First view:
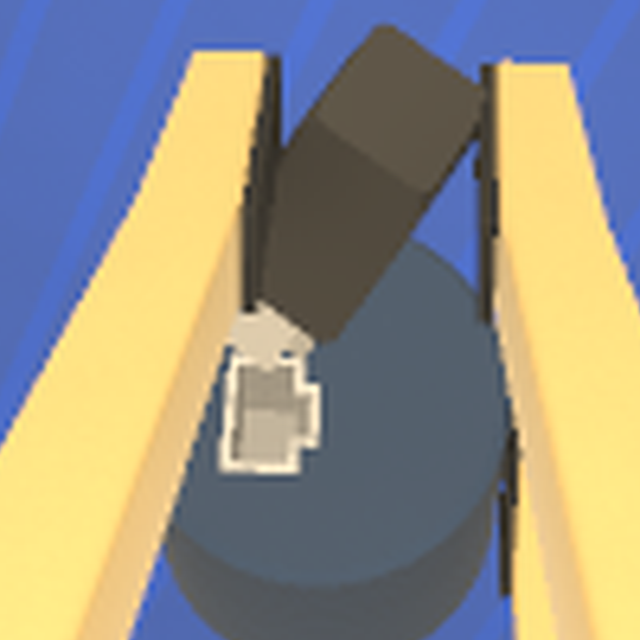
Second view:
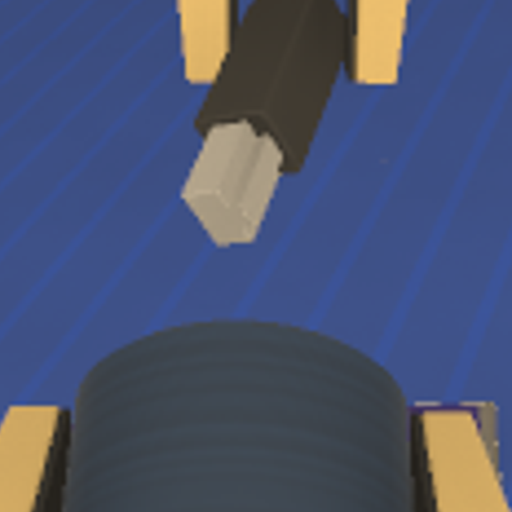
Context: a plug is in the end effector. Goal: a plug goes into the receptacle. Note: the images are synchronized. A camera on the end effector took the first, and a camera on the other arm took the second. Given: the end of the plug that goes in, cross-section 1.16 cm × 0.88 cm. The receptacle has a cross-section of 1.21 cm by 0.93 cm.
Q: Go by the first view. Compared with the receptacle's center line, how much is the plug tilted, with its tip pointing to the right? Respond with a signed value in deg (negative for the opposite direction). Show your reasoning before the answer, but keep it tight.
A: Tip at (271, 314)
30 mm back along its center line: (347, 195)
If it were straight, that would be at (259, 184)
The difference has a component of 85.9 px to the right
At about 10.44 px/mm, that's 85.9 / 10.44 = 8.2 mm
Its rear end leans asin(8.2 / 30) = 16° that way, so its tip points to the left
=> -16

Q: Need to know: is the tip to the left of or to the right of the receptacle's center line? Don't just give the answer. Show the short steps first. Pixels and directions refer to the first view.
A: Tip at (271, 314), receptacle at (263, 413)
Gap along the axis ≈ 30.7 mm
Pushed straight in, it lands at (282, 419)
Its miss has a component of 18.3 px to the right
Scale that way ≈ 8.37 px/mm
Offset = 18.3 / 8.37 = 2.2 mm
=> Right

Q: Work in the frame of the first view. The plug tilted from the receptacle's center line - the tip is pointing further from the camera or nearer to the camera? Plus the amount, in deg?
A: Further, 3 degrees

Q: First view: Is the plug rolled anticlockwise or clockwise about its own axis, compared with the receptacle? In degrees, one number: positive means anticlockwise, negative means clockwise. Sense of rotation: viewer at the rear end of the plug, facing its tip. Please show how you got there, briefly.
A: Across its tip, its midline runs from (238, 290) to (305, 338)
Matched to the receptacle, that would run from (232, 307) to (311, 320)
So it's rolled about 28° clockwise
=> -28
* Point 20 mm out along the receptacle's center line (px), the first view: (255, 346)
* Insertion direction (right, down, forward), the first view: [0.00, 0.61, 0.79]
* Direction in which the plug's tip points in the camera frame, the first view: [-0.28, 0.57, 0.77]
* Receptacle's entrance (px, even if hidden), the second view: (192, 394)
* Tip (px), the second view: (216, 219)
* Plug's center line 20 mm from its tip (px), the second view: (256, 126)
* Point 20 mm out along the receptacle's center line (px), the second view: (198, 278)
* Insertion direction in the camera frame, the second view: [-0.02, 0.77, -0.63]
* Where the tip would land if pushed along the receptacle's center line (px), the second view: (209, 392)

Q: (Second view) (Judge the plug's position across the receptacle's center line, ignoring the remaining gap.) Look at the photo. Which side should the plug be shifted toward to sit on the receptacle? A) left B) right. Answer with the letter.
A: A
